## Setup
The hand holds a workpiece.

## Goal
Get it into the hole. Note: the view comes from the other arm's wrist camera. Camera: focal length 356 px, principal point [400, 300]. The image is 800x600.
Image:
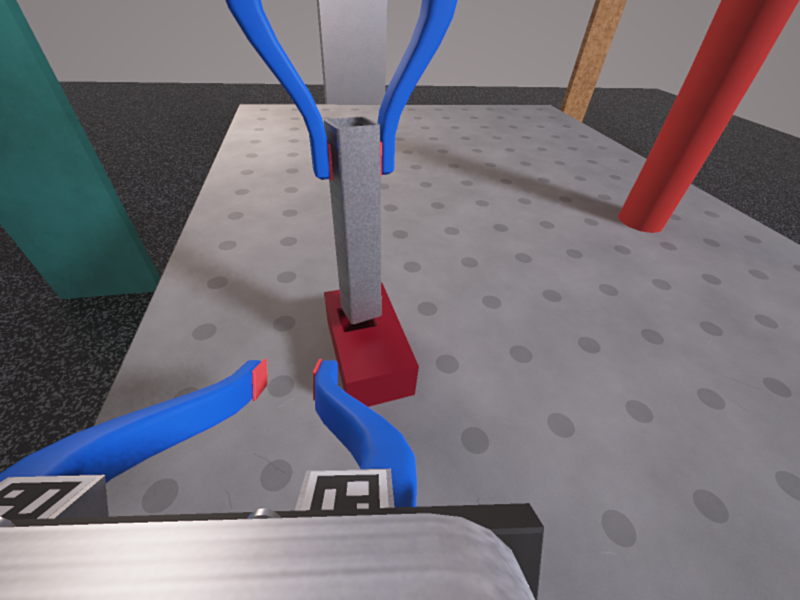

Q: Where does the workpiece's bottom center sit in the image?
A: [360, 310]

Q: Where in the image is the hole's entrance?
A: [356, 317]

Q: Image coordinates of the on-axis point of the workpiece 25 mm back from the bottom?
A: [359, 277]

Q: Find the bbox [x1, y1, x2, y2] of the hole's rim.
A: [338, 304, 375, 331]

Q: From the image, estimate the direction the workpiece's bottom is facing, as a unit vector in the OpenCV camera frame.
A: [-0.03, 0.79, 0.61]

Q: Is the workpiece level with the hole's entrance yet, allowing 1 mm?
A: no

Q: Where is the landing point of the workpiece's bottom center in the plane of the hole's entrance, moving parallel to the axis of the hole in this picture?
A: [361, 322]

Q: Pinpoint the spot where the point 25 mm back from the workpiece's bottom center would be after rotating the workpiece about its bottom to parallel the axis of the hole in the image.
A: [359, 279]

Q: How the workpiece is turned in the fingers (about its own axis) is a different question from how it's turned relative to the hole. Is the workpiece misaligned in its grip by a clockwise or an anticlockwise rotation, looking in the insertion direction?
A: Anticlockwise

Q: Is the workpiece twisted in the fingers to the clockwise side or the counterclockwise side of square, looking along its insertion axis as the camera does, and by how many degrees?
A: the counterclockwise side, 9 degrees

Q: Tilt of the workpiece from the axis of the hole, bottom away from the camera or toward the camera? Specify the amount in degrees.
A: toward, 5 deg

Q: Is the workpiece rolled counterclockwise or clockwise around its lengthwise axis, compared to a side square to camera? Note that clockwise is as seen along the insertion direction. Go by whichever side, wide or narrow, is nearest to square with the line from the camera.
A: counterclockwise

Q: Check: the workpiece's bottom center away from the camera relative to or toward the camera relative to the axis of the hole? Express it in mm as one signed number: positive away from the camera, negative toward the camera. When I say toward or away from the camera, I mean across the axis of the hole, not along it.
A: -4.6

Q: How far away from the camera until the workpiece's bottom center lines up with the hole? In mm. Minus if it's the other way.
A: +4.6

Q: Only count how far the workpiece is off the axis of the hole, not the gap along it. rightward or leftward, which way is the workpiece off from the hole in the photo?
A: rightward

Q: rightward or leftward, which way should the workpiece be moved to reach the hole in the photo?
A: leftward

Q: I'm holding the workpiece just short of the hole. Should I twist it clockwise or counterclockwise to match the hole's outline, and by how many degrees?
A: Clockwise, 9 degrees.

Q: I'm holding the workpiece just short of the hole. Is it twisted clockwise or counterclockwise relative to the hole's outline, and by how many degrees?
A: Counterclockwise, 9 degrees.

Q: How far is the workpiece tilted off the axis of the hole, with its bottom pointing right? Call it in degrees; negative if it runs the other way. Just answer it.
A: +1

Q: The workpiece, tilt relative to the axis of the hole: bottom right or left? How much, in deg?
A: right, 1 deg

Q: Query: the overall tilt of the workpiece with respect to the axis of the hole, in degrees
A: 5 deg

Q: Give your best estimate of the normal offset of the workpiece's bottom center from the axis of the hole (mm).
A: 5.5 mm
